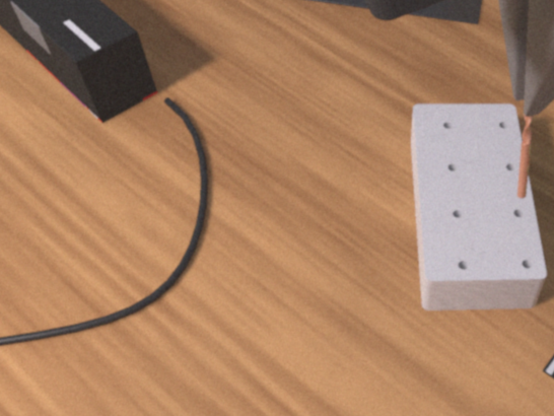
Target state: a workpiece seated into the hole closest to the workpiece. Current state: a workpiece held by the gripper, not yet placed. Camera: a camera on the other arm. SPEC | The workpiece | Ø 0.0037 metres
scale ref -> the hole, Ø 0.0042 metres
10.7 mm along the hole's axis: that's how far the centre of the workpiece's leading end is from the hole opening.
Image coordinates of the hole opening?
(518, 213)
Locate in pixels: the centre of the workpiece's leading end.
(521, 196)
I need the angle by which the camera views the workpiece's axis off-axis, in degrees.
59°
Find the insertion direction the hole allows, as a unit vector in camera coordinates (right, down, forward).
[-0.05, 0.56, 0.83]
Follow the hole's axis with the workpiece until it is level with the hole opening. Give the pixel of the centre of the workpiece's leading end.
(517, 212)
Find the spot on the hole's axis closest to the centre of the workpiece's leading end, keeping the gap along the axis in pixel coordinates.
(522, 197)
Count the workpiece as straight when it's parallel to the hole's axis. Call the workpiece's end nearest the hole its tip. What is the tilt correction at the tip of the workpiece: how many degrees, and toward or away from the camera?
17° away from the camera
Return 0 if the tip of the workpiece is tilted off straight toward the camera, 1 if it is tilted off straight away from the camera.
0
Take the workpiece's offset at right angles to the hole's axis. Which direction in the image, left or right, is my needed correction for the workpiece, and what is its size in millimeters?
Right, 0.6 mm
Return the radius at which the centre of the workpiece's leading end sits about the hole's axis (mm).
0.7 mm
